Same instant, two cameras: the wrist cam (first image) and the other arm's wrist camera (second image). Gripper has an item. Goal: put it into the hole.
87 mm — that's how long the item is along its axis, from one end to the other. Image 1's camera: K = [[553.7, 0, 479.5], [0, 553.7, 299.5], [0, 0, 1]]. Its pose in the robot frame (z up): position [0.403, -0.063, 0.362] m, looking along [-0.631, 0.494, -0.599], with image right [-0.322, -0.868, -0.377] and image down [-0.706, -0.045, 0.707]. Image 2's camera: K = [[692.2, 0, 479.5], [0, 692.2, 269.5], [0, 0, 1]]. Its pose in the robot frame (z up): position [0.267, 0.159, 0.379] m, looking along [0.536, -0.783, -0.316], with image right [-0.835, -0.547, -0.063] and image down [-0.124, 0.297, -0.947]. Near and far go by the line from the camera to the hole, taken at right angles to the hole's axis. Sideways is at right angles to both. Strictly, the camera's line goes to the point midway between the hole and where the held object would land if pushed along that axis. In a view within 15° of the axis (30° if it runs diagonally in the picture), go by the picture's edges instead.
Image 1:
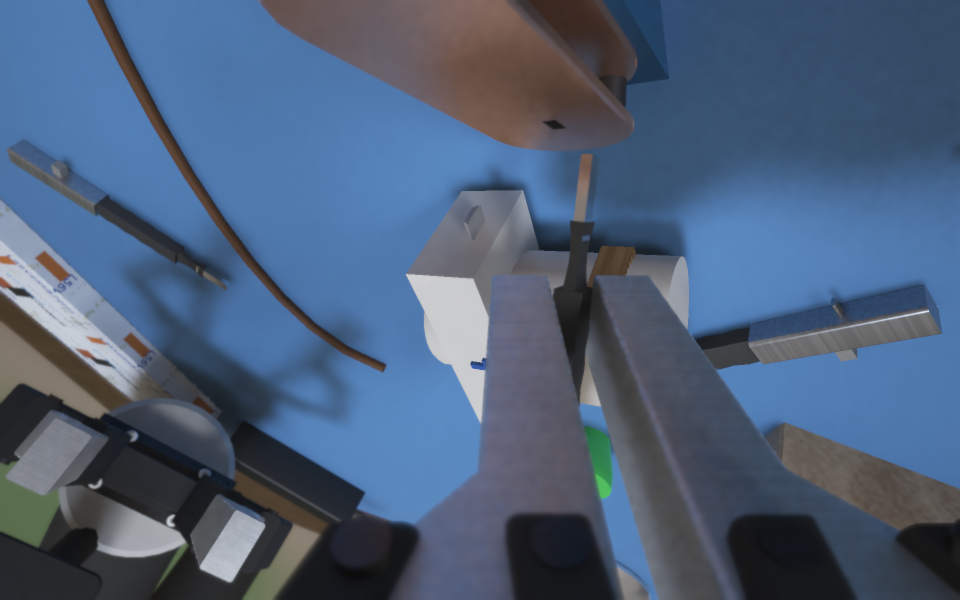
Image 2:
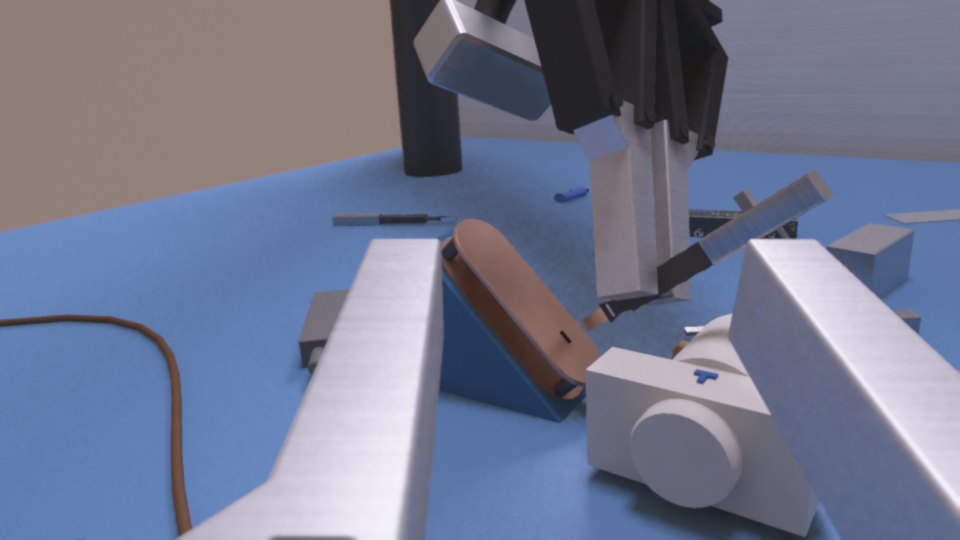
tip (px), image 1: [590, 155]
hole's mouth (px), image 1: [554, 124]
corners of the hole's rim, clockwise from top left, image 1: [542, 121], [554, 120], [565, 128], [553, 129]
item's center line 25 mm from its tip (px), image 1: [571, 311]
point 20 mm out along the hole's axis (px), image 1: [549, 250]
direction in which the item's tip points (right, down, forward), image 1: [0.09, -0.98, -0.19]
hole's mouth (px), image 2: [565, 337]
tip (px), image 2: [585, 325]
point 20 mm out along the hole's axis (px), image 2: [605, 303]
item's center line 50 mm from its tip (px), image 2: [701, 255]
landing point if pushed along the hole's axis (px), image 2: [575, 333]
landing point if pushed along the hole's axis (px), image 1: [592, 122]
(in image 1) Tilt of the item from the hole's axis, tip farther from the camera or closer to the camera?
closer
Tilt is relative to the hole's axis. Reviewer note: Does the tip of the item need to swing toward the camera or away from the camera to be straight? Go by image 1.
The tip needs to swing 8.6° away from the camera.
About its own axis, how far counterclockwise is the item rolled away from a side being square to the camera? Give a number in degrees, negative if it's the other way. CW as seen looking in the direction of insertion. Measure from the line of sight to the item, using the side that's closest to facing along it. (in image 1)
15.7
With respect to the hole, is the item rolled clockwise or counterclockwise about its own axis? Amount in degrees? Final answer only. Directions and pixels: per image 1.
clockwise, 3.9°
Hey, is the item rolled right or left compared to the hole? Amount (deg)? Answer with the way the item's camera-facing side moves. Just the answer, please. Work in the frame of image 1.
right, 3.9°
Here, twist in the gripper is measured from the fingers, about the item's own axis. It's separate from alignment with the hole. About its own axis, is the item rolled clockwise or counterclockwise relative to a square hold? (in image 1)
counterclockwise
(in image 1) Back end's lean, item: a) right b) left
b
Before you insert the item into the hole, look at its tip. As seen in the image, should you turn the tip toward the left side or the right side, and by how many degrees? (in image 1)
The left side, 4.3 degrees
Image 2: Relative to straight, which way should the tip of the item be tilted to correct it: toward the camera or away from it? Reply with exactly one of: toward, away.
toward
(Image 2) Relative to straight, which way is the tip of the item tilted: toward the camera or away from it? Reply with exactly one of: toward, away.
away
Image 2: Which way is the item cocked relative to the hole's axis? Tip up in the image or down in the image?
up
